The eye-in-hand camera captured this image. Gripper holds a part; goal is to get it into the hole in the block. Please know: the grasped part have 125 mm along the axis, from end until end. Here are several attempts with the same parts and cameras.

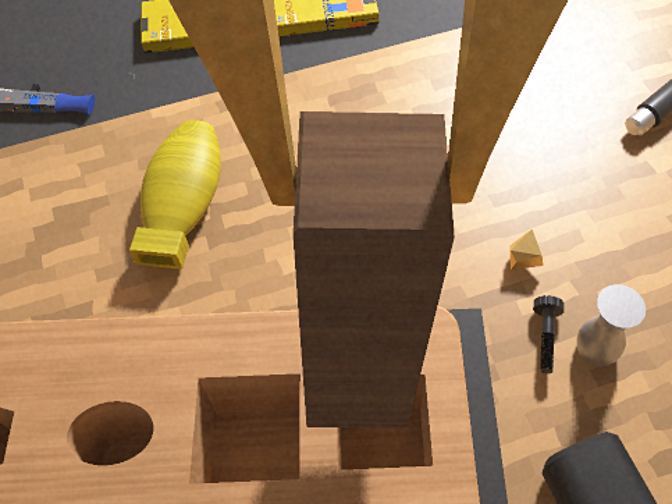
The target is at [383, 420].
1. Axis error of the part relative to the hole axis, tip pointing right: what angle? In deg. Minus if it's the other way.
-3
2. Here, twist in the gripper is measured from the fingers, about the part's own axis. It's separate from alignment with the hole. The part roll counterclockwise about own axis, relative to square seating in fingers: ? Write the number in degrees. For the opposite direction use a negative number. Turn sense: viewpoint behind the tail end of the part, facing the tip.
0
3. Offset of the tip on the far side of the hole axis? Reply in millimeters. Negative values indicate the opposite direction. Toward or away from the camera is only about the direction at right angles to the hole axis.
5.1
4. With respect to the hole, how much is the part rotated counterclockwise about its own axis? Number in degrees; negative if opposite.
-2

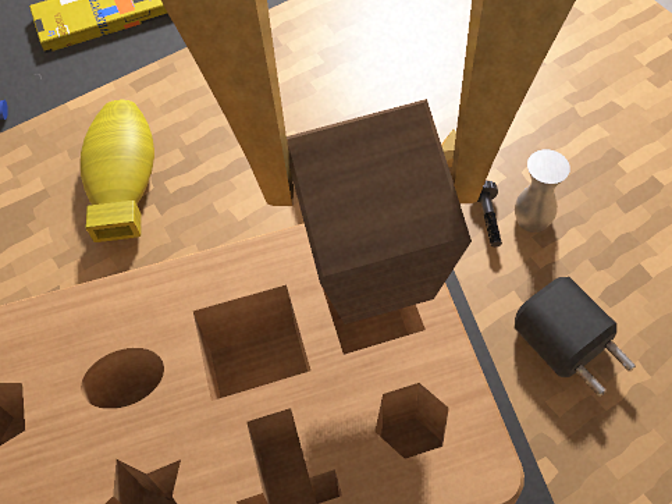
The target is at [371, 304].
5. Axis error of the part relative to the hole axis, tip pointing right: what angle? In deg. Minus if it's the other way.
0
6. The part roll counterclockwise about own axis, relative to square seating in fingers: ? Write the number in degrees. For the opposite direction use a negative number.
15
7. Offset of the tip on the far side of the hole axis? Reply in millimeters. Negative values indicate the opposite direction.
-2.8
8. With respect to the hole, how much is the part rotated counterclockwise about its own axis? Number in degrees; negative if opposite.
-2

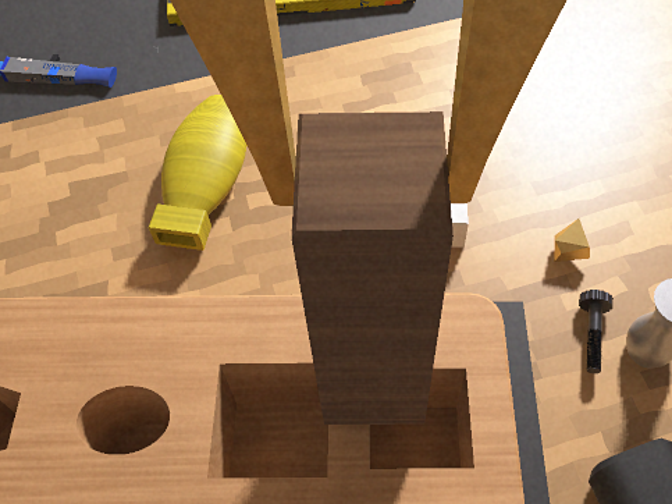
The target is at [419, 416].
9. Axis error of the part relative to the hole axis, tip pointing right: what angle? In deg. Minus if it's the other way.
0
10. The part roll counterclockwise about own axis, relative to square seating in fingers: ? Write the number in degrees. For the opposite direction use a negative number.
0
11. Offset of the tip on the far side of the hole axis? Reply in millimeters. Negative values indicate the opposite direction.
11.8
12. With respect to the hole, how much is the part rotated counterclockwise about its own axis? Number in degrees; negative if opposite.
0

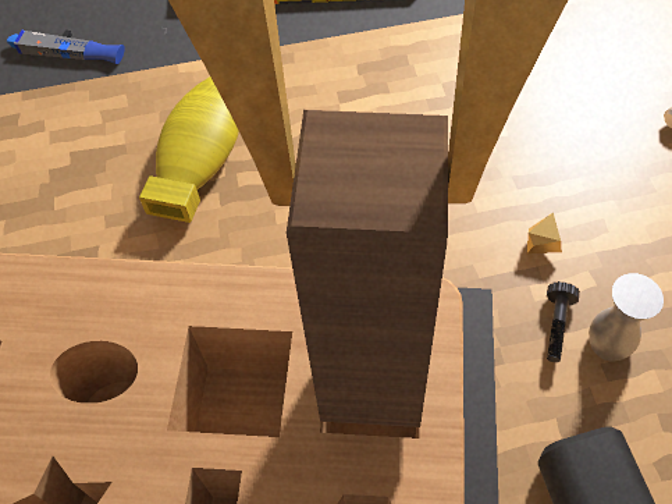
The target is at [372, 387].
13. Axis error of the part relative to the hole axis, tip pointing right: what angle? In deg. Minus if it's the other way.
0
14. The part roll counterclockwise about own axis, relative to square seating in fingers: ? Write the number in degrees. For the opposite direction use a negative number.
-4
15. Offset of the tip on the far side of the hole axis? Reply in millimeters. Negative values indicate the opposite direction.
0.0
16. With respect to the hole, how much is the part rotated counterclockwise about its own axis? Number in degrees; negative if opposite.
0

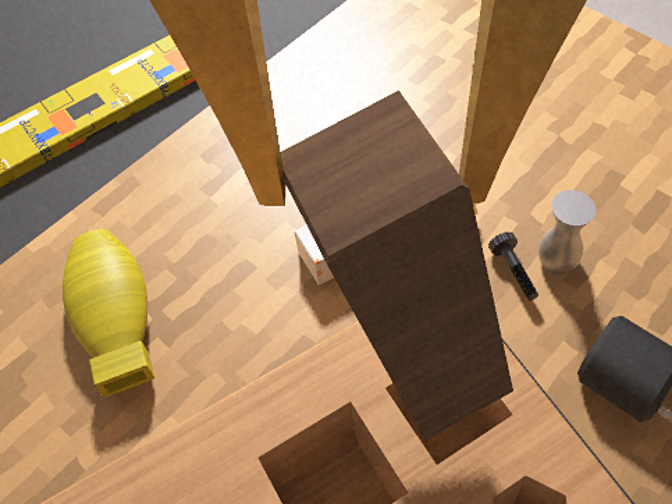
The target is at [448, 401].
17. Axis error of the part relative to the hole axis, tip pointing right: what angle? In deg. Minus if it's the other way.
11
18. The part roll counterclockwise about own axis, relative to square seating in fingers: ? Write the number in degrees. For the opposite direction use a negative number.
25
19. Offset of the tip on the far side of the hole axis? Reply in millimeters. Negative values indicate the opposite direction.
-2.7
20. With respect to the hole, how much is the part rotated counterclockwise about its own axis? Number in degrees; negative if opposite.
-7

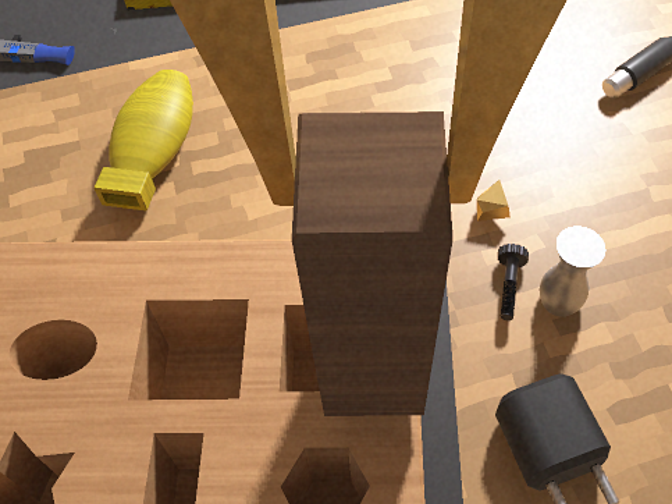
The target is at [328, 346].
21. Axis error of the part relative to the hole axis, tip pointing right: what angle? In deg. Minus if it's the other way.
0
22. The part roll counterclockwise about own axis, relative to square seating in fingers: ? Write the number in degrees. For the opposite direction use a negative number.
0
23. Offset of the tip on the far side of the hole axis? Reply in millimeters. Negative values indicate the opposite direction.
-13.5
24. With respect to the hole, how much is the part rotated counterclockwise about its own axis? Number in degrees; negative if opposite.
0

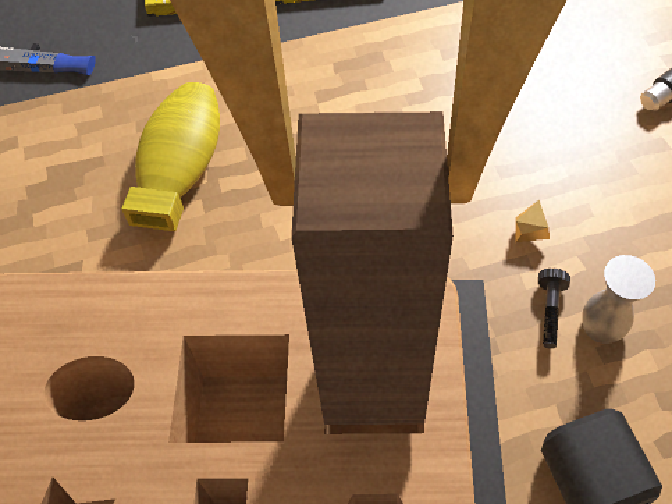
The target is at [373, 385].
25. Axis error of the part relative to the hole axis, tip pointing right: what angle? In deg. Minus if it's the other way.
0
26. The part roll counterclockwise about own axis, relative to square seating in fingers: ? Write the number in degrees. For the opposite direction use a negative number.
0
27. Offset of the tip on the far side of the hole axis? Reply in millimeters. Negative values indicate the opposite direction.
0.0
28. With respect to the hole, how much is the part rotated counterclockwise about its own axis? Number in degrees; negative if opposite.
0

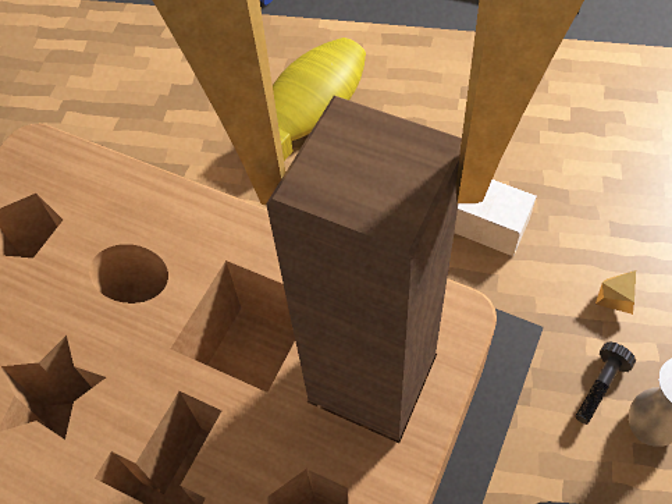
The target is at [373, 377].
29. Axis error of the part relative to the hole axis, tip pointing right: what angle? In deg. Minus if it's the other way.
0
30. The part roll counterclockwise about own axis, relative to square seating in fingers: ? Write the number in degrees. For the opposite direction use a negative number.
-25
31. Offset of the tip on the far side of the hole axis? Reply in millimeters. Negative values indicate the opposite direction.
0.0
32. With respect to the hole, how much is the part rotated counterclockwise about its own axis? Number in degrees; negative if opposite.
0
